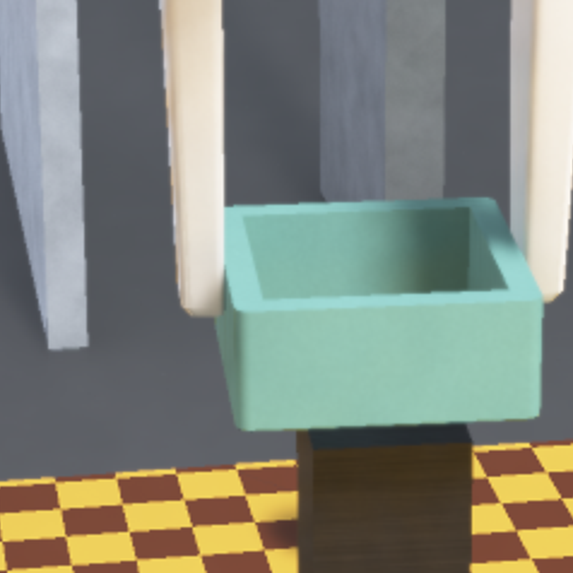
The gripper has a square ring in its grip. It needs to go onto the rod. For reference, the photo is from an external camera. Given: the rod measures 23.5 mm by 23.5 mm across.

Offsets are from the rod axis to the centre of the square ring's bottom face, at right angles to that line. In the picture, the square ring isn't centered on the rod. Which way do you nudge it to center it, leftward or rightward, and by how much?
Rightward, 2 mm
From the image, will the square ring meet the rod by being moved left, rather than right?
No
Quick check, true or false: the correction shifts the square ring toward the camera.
False
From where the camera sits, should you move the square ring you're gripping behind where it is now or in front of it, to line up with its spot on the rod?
Behind
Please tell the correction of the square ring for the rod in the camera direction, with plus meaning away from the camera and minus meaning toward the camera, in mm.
+4 mm
